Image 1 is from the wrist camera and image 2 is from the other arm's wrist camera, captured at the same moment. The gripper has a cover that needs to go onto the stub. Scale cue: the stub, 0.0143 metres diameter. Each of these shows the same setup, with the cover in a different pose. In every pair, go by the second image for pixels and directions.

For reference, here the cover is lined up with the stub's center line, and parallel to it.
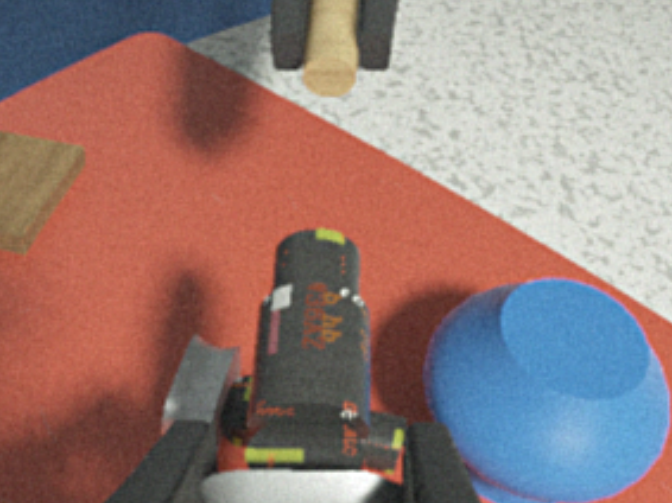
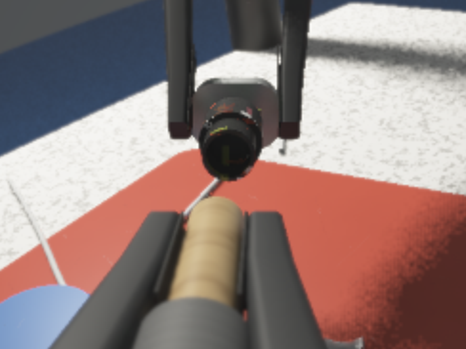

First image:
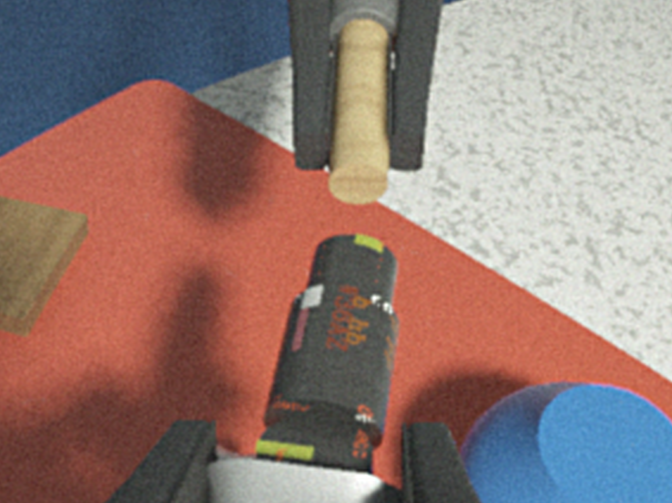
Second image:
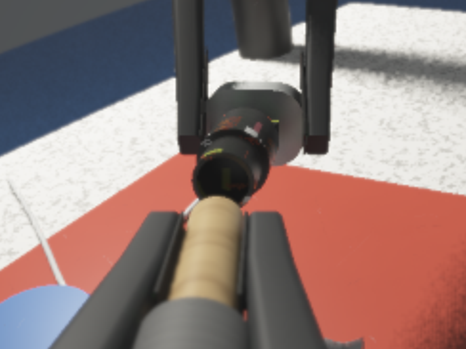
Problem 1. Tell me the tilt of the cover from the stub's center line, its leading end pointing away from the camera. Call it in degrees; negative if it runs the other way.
3
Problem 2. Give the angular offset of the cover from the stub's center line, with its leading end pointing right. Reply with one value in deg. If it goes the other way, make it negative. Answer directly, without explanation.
-7
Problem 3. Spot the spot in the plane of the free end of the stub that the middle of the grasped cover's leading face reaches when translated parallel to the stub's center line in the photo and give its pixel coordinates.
[217, 214]

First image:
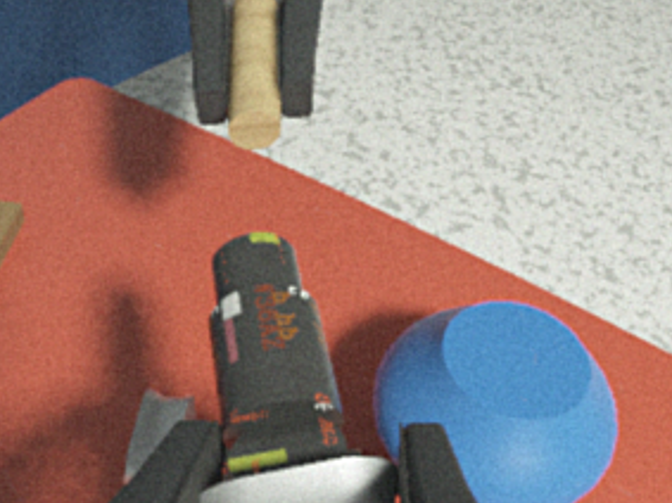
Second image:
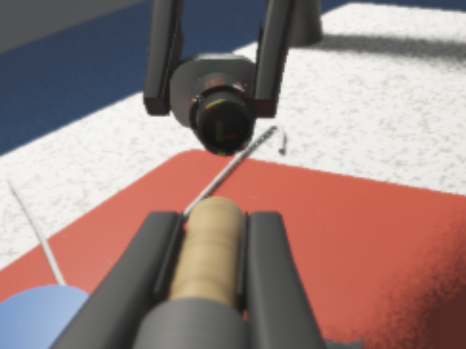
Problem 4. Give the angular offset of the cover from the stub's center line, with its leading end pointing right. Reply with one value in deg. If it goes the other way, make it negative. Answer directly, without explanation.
6
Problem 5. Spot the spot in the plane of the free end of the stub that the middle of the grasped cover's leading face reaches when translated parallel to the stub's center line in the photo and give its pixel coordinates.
[214, 182]

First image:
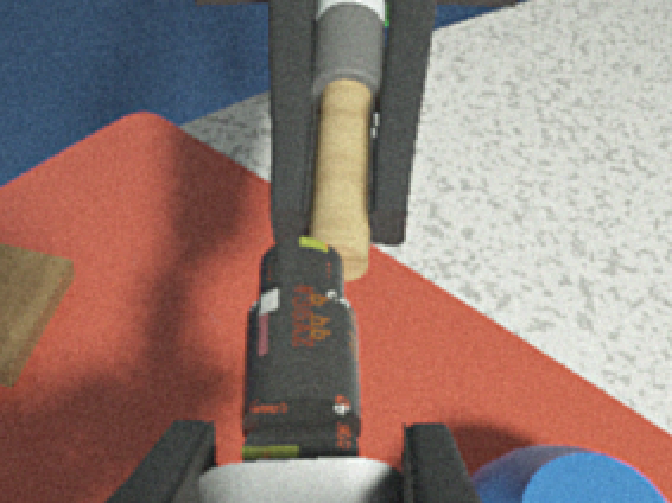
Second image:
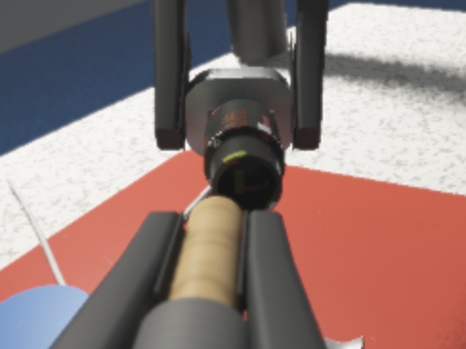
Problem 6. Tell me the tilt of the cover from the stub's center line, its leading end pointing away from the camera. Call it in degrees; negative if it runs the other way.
4
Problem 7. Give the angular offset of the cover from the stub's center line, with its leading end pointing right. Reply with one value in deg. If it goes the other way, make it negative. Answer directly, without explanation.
4
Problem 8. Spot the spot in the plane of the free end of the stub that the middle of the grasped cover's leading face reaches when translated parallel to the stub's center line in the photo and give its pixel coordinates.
[246, 196]

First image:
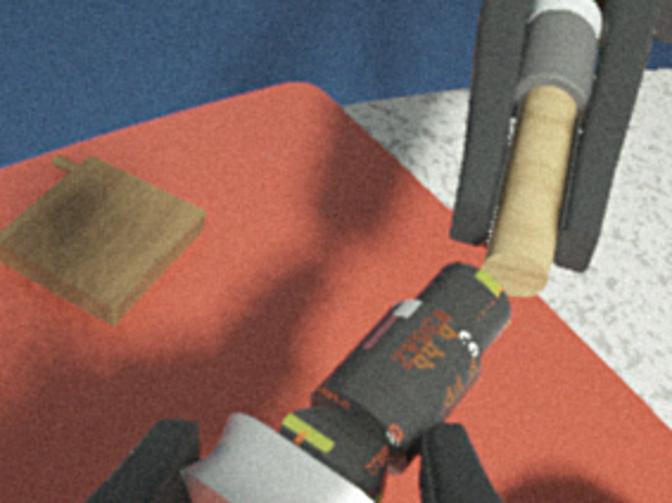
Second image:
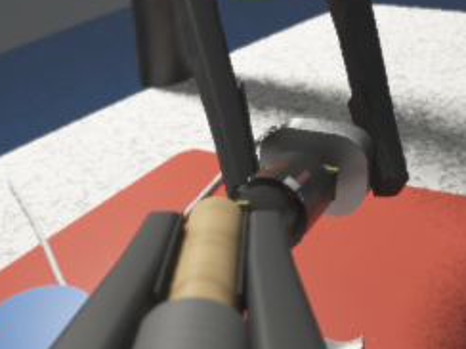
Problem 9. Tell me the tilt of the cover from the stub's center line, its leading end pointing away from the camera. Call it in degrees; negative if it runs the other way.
3
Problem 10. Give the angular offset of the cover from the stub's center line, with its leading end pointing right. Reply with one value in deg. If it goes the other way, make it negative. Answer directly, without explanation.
-21
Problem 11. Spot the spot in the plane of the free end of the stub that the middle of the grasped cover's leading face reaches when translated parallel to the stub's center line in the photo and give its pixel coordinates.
[245, 243]

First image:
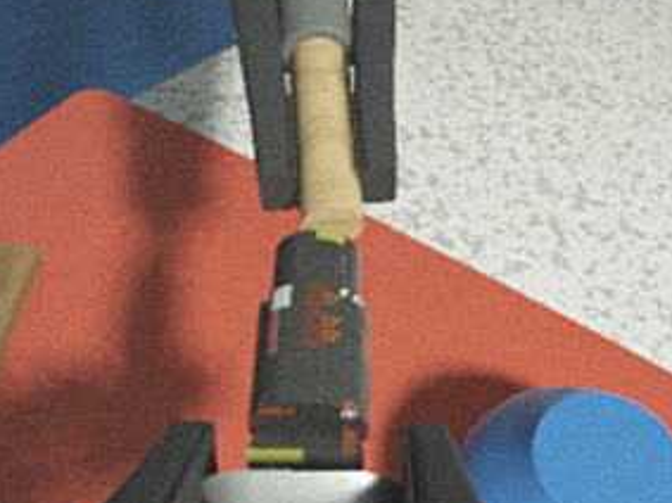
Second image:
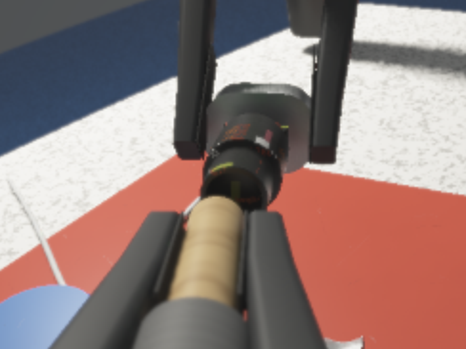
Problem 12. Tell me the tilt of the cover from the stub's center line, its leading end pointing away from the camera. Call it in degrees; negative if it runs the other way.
4
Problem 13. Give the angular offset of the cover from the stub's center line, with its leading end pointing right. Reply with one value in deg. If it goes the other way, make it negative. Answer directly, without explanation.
-6
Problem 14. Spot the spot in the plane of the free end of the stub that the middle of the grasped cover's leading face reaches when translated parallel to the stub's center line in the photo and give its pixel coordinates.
[231, 212]
